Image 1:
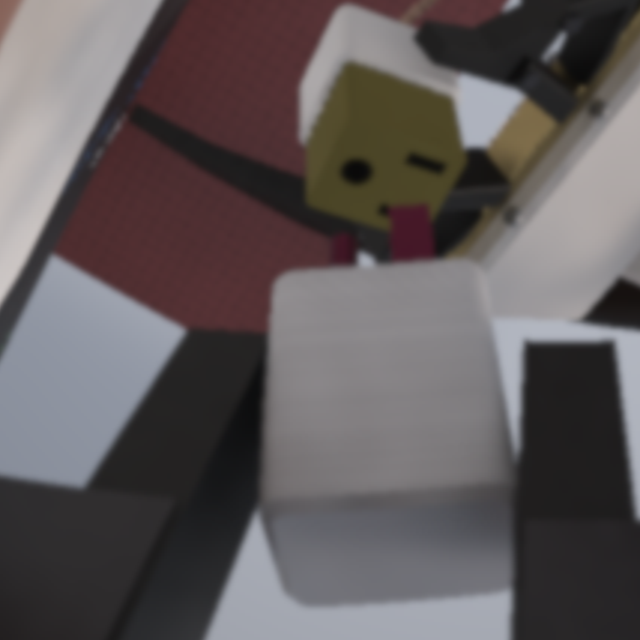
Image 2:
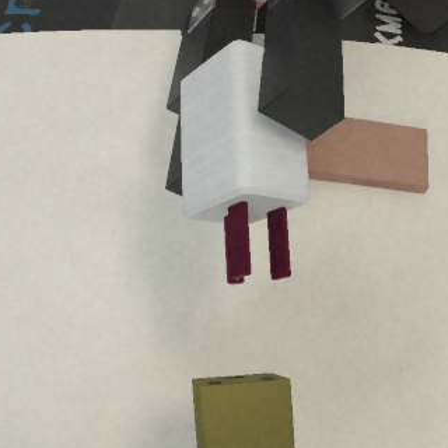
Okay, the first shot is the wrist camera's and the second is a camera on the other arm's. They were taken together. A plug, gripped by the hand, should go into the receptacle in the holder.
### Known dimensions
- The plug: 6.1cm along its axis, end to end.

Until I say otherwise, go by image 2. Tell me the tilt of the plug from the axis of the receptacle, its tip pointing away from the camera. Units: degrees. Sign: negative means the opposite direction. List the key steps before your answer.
Tip at [249, 280]
50 mm back along its center line: [239, 102]
If it were straight, that would be at [237, 98]
The difference has a component of 3.1 px further from the camera
At about 1.4 px/mm, that's 3.1 / 1.4 = 2.2 mm
Its rear end leans asin(2.2 / 50) = 3° that way, so its tip points nearer to the camera
Answer: -3

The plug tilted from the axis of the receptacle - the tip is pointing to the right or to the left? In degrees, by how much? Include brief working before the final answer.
Tip at [249, 280]
50 mm back along its center line: [239, 102]
If it were straight, that would be at [237, 98]
The difference has a component of 2.1 px to the right
At about 3.62 px/mm, that's 2.1 / 3.62 = 0.6 mm
Its rear end leans asin(0.6 / 50) = 1° that way, so its tip points to the left
Answer: Left, 1°

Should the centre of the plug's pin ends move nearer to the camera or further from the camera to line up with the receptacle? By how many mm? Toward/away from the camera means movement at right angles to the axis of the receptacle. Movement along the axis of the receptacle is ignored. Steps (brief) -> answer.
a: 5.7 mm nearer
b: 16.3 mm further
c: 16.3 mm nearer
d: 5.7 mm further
Image 2: tip at [249, 280], receptacle at [238, 379]
Image 1: tip at [380, 240], receptacle at [386, 181]
Let g be the gap along the axis, d the offset away from image 2's camera, and s the offset to the right in image 2
s ≈ 4.5 mm
In image 2 it looks 24.9 mm out along the axis: 1.0 g + 0.09 d = 24.9
In image 1 it looks -1.9 mm across the axis (right is positive): -0.8 d + 0.6 s = -1.9
Solving: g = 24.4 mm, d = 5.7 mm
Answer: a

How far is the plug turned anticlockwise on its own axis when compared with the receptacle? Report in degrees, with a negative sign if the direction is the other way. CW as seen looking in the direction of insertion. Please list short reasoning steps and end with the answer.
Across its tip, its midline runs from [226, 279] to [270, 281]
Matched to the receptacle, that would run from [221, 281] to [276, 279]
So it's rolled about 28° anticlockwise
Answer: 28

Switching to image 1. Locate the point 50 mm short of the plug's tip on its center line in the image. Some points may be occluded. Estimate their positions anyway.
[393, 489]

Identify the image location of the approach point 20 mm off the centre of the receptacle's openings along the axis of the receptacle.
[393, 253]

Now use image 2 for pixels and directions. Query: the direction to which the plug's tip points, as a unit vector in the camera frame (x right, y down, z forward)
[0.06, 0.99, -0.16]

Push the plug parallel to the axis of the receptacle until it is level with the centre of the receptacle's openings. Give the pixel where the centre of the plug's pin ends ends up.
[255, 376]

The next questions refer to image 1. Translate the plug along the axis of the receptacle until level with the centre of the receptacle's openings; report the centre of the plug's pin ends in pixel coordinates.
[372, 151]
